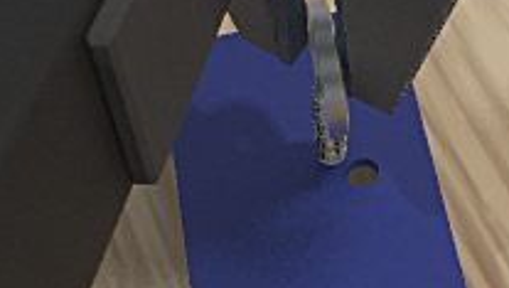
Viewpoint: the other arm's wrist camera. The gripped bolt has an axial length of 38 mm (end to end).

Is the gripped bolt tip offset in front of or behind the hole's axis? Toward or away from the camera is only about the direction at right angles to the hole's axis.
behind
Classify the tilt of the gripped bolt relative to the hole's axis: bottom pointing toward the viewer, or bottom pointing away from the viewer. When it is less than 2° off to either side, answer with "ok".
away
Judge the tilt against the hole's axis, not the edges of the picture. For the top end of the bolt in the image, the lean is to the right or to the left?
right
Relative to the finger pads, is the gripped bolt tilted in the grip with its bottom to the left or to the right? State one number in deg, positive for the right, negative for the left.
0
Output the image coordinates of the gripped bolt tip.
(331, 151)
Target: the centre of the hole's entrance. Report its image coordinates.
(362, 172)
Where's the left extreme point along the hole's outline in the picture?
(345, 175)
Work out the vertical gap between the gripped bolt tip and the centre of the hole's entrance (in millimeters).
1.1 mm
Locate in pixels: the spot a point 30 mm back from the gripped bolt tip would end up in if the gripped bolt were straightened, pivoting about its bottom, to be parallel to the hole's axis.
(312, 35)
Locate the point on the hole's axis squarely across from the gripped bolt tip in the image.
(361, 169)
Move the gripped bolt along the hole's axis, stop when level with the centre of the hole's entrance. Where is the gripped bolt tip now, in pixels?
(332, 155)
